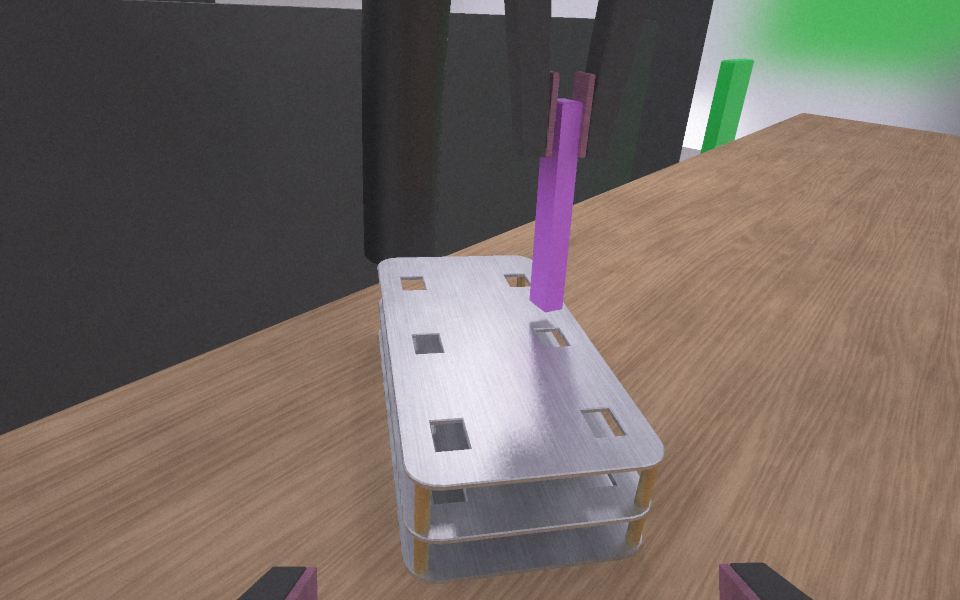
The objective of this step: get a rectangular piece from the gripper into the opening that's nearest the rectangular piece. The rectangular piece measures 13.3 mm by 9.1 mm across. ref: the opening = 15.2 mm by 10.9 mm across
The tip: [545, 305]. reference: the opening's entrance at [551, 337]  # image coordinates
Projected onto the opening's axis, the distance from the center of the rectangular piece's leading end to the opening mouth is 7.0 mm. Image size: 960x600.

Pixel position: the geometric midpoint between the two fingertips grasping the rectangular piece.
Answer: [559, 153]

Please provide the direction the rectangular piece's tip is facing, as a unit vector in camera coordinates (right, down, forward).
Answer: [-0.03, 0.91, 0.42]

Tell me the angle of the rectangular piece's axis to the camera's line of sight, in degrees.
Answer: 65 degrees

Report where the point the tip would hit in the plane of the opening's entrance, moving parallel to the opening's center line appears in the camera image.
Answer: [543, 319]

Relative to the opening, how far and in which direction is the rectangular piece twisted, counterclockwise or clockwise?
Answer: It's twisted 14° counterclockwise.

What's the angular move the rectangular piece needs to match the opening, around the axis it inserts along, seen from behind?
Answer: 14 degrees clockwise

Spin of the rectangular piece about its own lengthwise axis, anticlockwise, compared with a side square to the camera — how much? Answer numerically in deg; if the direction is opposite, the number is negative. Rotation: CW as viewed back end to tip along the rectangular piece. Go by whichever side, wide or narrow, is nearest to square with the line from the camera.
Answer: 33

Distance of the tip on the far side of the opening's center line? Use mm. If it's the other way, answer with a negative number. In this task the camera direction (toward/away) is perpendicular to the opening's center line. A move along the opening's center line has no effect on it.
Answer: 15

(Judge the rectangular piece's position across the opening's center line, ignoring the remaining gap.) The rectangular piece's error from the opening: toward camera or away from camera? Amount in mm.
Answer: Away from camera, 15 mm.

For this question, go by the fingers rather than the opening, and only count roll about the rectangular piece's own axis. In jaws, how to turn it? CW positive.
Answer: +14°

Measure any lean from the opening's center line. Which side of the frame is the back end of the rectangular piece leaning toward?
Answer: Left

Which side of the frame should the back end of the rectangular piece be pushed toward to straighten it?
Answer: Right

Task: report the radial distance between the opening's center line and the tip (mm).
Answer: 16 mm
